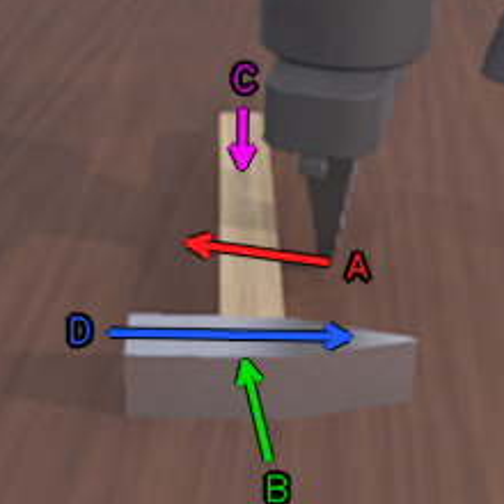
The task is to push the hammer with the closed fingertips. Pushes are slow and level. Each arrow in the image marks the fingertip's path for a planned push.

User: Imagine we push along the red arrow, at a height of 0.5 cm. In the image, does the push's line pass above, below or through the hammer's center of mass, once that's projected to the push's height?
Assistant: Above it

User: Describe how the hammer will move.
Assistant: It slides, and turns counterclockwise by about 25° (seen from above).
